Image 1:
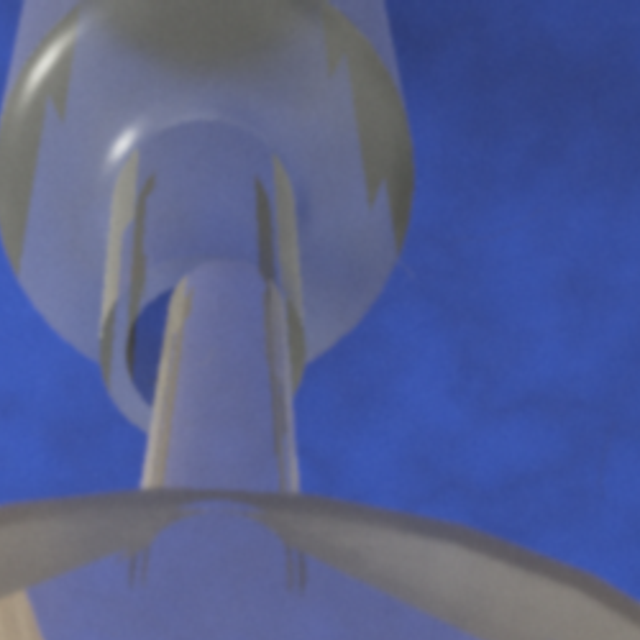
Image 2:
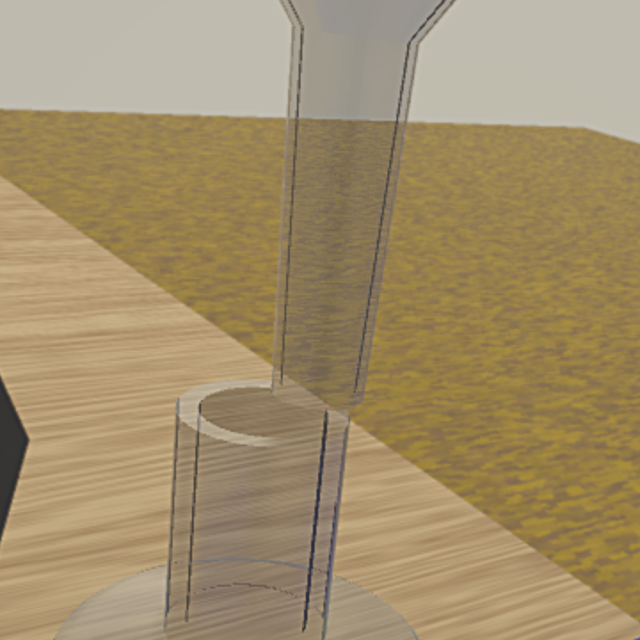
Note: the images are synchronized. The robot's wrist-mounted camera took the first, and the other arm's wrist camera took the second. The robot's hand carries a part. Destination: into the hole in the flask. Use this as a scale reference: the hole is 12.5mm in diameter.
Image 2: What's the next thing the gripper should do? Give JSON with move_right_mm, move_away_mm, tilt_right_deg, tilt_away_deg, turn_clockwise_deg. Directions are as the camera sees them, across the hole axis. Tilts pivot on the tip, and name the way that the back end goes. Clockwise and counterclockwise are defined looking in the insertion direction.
{"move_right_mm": -5.0, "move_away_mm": -0.3, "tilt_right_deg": 0, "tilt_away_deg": -2, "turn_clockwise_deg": 0}
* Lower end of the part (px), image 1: [226, 316]
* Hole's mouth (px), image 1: [202, 356]
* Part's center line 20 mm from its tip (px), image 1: [221, 458]
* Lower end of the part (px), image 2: [317, 393]
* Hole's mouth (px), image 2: [264, 410]
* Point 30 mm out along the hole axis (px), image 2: [290, 94]
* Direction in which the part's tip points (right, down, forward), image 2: [-0.14, 0.93, 0.34]
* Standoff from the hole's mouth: 2.2 mm
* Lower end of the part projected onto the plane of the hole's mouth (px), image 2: [315, 414]
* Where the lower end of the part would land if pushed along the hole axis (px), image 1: [226, 301]
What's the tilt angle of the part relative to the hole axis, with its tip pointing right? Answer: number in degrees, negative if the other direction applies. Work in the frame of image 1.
+1
